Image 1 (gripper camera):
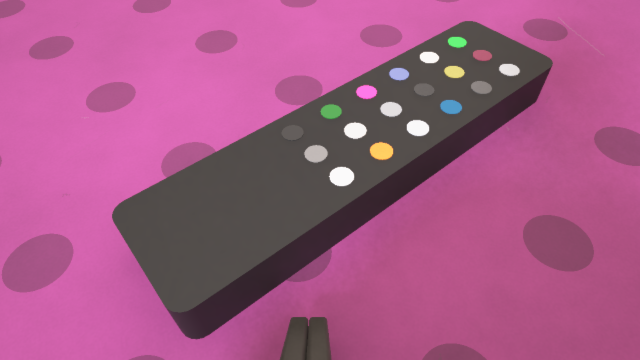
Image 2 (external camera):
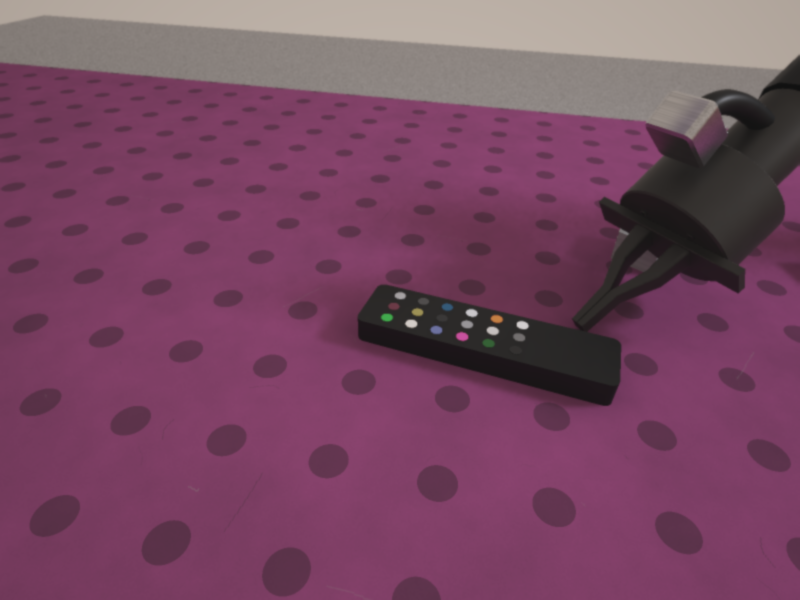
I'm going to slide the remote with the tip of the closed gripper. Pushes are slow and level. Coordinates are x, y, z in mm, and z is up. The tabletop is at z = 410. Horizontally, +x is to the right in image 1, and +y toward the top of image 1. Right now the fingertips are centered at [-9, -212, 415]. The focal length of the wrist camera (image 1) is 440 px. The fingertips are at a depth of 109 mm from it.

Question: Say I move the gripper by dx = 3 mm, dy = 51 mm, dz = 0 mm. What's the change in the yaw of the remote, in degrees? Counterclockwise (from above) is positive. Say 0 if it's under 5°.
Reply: -16

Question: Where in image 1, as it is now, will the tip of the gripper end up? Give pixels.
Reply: [320, 181]

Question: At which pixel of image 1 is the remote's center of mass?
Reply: [363, 143]

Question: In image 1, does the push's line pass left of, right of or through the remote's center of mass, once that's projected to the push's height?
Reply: Left of it
